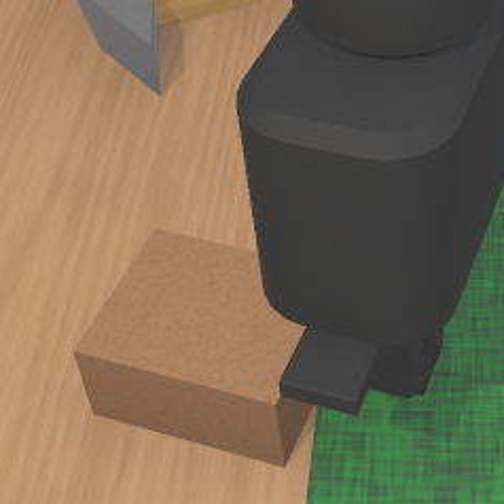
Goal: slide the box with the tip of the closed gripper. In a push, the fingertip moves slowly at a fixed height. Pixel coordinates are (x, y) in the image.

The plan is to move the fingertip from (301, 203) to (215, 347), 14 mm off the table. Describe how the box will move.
It slides along with almost no turn.
